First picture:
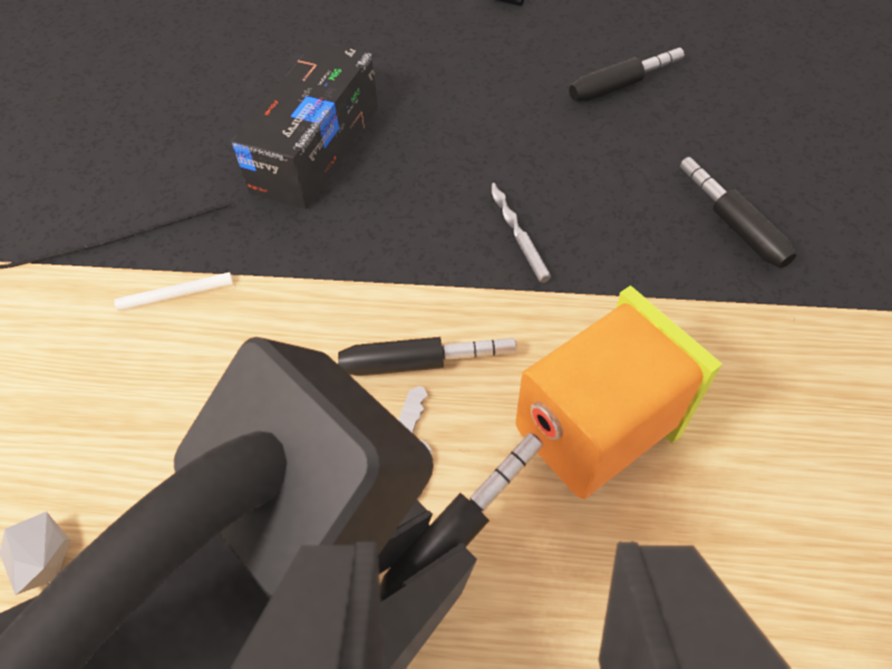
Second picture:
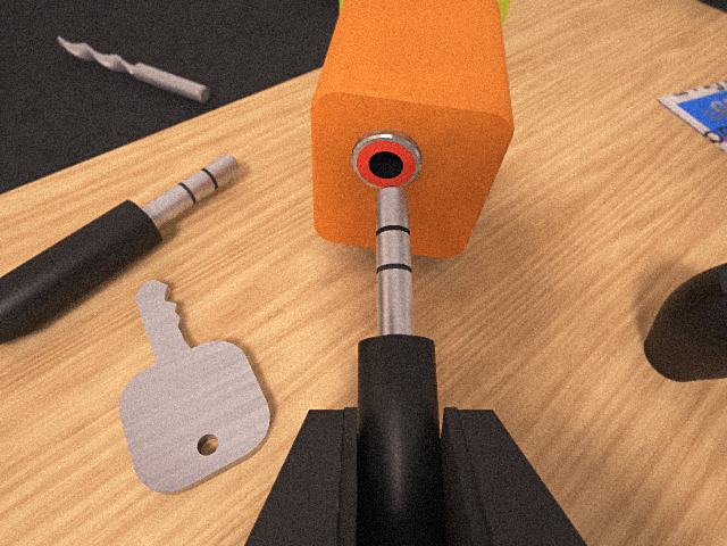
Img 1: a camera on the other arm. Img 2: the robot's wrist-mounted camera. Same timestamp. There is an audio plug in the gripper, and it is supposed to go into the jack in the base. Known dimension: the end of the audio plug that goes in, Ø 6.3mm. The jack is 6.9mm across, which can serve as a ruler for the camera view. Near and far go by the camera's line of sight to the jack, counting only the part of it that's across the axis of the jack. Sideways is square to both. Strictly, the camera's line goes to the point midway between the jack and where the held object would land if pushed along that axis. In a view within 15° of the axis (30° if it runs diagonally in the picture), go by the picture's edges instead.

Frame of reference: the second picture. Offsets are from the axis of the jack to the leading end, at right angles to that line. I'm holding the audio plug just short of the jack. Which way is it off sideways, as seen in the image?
Right.
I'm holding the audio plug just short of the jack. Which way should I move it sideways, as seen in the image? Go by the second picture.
Left.
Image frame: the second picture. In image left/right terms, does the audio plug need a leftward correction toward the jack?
Yes
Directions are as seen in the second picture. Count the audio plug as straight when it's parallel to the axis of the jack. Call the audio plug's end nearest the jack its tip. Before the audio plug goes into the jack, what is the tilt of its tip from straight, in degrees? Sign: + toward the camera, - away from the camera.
+13°
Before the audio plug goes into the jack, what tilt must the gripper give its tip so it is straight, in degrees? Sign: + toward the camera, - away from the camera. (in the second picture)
-13°
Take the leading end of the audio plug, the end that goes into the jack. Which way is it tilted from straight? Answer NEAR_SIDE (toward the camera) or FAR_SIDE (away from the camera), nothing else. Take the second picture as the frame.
NEAR_SIDE
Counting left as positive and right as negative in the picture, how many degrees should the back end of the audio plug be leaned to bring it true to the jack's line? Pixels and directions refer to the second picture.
7°
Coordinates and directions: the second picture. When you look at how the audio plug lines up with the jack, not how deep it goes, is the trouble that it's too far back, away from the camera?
Yes
